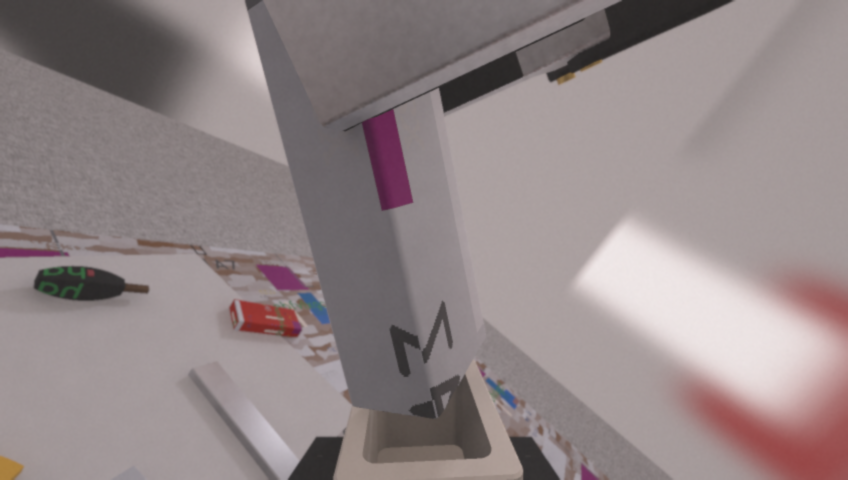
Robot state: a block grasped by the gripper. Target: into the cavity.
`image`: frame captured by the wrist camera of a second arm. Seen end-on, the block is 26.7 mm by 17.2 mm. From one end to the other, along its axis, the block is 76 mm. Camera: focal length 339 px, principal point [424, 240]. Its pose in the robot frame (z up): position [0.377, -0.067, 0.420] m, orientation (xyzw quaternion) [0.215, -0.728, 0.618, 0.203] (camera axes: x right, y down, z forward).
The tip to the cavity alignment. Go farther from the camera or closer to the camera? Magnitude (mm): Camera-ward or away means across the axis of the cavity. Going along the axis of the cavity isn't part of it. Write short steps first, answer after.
Tip at [426, 368], cavity at [423, 401]
Gap along the axis ≈ 4.4 mm
Pushed straight in, it lands at [426, 389]
Its miss has a component of 11.9 px farther from the camera
Scale that way ≈ 3.0 px/mm
Offset = 11.9 / 3.0 = 4.0 mm
=> Closer, 4.0 mm
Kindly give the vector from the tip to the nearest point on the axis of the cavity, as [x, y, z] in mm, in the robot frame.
[0.5, 4.0, -0.2]
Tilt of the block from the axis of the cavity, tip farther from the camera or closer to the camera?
Farther
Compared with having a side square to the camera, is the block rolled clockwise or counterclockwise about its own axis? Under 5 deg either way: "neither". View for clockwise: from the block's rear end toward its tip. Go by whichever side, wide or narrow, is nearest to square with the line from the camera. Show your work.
Across its tip, its midline runs from [392, 365] to [465, 371]
Square to the camera, that would run from [386, 378] to [466, 358]
So it's rolled about 33° clockwise
=> Clockwise
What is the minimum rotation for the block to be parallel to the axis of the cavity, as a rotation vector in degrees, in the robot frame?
[2, -11, -2]
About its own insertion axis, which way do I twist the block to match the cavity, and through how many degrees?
Counterclockwise, through 30 degrees.
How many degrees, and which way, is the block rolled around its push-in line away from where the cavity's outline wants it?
30° clockwise.
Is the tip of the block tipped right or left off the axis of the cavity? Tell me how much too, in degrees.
Right, 12 deg
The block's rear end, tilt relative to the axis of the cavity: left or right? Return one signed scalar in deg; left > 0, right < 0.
12
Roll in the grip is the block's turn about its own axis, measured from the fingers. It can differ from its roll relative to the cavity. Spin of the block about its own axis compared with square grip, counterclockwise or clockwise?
Clockwise
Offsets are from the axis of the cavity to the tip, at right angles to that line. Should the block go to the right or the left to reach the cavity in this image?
The left
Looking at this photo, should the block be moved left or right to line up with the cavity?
It should be moved left.
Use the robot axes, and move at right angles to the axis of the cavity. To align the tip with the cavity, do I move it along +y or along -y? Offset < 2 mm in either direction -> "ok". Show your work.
Move right ≈ -0.7 mm, along [-0.82, -0.06, 0.57]
Move farther from the camera ≈ -4.0 mm, along [0.03, -1.00, -0.06]
y: -0.7 × -0.06 + -4.0 × -1.0 = 4.0 mm
=> +y
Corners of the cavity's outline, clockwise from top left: [376, 365], [461, 363], [495, 457], [360, 464]
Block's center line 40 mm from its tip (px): [380, 162]
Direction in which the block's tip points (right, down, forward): [0.20, 0.97, 0.15]
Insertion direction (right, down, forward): [0.00, 0.99, 0.11]
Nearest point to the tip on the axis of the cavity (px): [422, 379]
